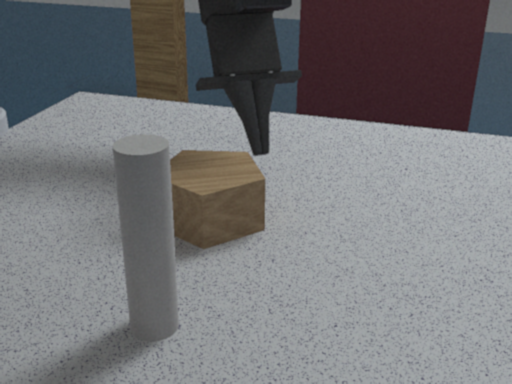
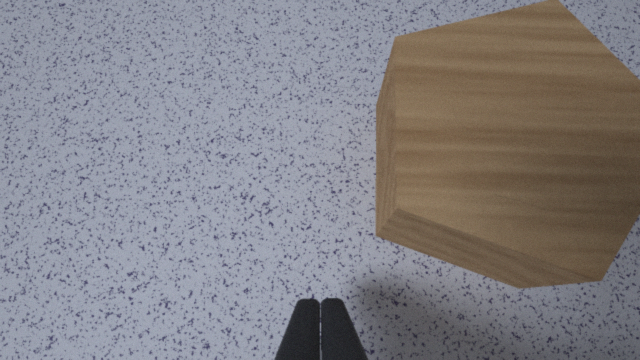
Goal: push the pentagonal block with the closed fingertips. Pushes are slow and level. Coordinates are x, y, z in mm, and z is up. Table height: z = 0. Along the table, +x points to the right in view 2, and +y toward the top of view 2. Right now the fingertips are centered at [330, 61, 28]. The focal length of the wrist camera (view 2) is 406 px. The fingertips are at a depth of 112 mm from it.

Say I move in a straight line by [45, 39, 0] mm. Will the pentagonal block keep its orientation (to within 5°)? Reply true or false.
true
